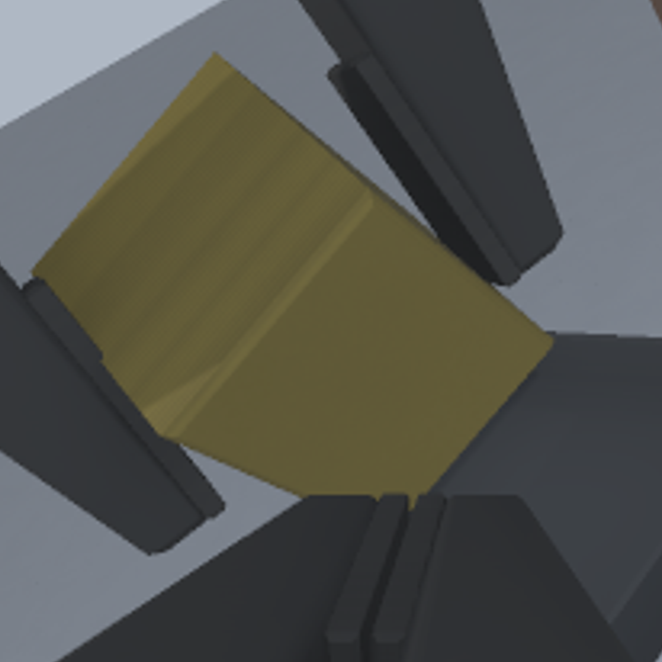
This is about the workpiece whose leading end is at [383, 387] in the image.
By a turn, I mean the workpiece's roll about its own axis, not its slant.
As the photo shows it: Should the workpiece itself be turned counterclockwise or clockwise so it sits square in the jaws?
clockwise
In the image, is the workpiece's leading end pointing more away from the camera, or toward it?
toward
